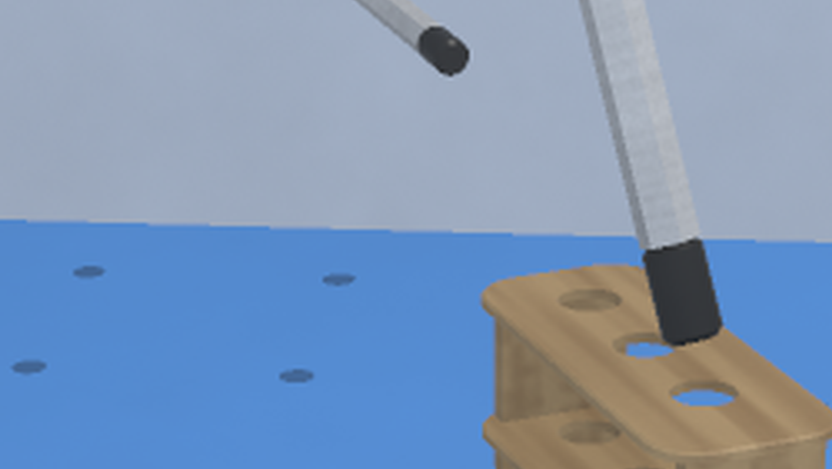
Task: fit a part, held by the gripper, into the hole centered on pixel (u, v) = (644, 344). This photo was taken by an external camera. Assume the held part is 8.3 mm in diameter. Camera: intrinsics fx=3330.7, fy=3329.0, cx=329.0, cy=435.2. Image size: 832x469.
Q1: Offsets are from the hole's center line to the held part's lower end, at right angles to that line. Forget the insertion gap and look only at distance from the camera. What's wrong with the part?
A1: Too close to the camera.
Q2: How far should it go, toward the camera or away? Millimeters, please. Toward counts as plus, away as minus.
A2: -6.8 mm
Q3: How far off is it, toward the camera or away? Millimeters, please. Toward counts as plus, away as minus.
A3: +6.8 mm
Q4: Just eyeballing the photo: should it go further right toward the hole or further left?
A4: It should go further left.
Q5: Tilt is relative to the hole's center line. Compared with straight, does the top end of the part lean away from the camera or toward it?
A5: away
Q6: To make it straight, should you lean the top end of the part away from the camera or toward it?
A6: toward
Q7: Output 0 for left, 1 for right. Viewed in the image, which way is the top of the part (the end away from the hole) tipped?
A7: 0
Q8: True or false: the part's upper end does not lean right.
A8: true
